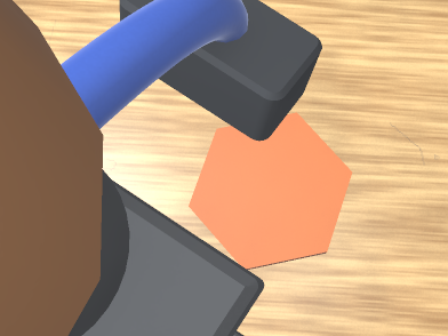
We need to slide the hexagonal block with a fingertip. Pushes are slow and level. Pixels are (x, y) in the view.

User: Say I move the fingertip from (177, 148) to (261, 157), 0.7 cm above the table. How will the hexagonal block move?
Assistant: It slides, and turns clockwise by about 25° (seen from above).
